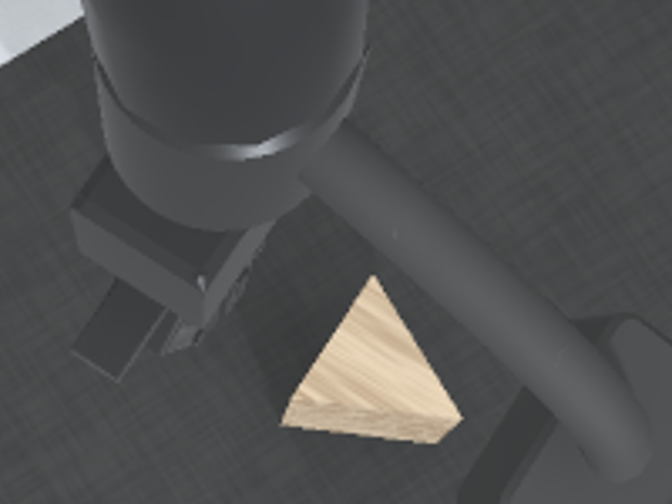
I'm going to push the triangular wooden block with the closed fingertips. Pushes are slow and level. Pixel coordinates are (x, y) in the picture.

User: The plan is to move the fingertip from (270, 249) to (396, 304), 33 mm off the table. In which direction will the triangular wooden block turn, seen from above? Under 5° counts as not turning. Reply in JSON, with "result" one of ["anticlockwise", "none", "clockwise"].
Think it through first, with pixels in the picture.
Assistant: In the picture, it goes mostly right.
The center of mass is at (365, 379). Projected to the push's height, it's at (370, 371).
The push's line passes above the center of mass.
Pushing right, above the center of mass, turns it clockwise.
Answer: {"result": "clockwise"}
